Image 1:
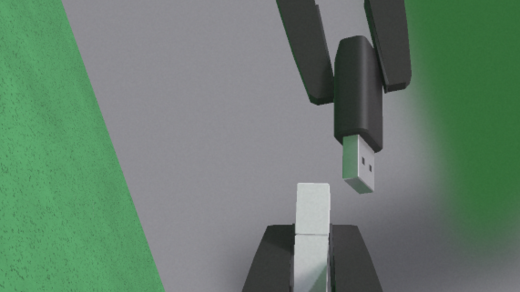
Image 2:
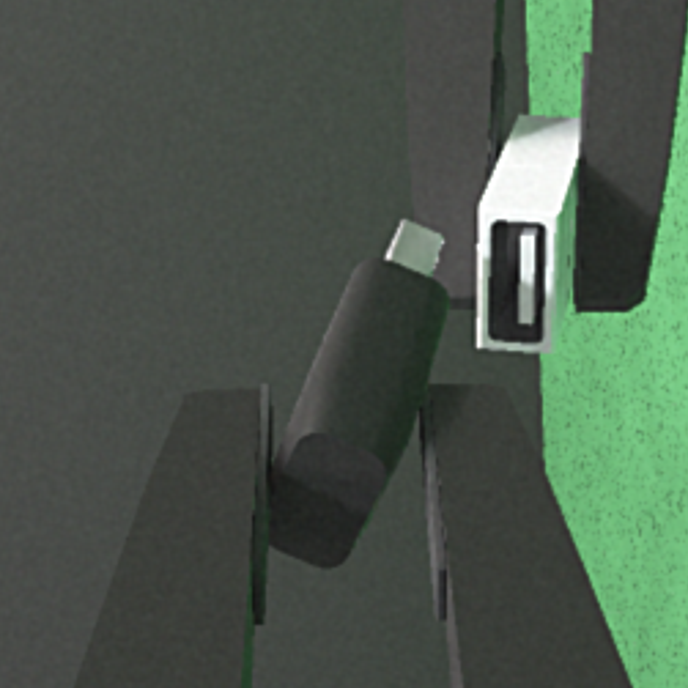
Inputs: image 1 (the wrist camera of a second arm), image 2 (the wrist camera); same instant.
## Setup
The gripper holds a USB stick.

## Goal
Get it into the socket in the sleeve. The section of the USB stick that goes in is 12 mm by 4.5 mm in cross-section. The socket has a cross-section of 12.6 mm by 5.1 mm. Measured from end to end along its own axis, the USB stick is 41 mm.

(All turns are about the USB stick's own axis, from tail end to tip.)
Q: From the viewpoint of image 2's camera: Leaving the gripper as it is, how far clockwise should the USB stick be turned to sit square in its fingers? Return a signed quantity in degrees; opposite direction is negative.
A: -22
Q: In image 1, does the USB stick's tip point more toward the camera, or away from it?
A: toward
